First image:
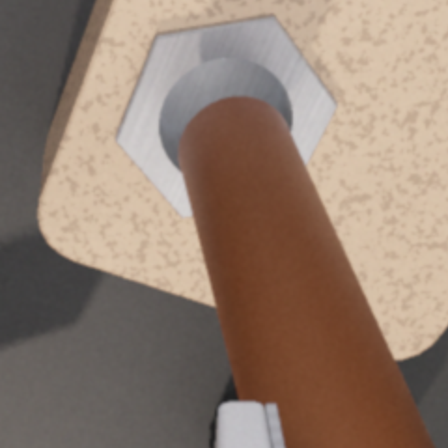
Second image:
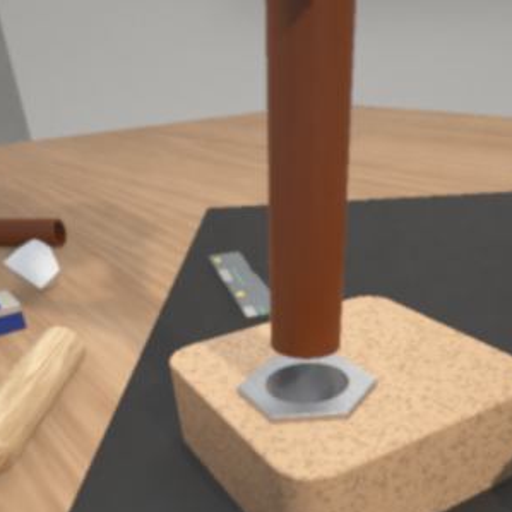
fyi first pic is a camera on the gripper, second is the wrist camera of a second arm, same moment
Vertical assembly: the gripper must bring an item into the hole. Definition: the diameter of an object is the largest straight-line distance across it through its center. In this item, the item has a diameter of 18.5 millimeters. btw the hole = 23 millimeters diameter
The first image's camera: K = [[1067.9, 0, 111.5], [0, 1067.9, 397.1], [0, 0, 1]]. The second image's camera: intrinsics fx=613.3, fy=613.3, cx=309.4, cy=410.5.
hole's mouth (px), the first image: x=225, y=124
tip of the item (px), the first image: x=234, y=150
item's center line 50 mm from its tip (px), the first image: x=296, y=325
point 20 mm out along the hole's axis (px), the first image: x=237, y=174
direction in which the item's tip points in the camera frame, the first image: [-0.07, -0.62, 0.78]
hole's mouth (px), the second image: x=307, y=382
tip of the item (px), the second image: x=305, y=344
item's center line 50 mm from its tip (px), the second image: x=308, y=137
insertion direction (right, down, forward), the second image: [0.05, 0.85, 0.52]
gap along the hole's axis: 11.1 mm
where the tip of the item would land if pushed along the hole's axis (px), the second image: x=307, y=381
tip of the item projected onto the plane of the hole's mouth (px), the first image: x=228, y=123
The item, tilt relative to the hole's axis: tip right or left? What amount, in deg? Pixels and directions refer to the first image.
left, 3.0°
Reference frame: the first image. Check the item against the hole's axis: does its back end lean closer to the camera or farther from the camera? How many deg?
farther, 2.7°
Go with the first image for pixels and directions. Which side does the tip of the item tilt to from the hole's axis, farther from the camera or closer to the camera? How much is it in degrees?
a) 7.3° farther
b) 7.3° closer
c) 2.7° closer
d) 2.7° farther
c
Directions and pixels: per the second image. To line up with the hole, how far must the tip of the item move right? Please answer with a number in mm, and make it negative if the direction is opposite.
-0.1
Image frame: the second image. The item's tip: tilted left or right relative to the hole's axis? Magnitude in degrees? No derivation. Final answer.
left, 3.6°
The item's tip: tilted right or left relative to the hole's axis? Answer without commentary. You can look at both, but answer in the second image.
left
